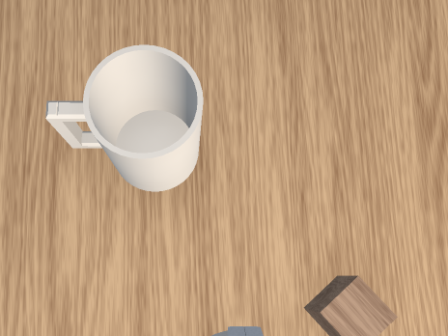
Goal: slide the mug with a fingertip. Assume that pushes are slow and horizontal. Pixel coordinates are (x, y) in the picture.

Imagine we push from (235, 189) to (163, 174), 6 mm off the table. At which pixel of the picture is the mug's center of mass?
(142, 131)

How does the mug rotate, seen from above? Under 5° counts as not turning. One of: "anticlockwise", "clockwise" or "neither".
clockwise
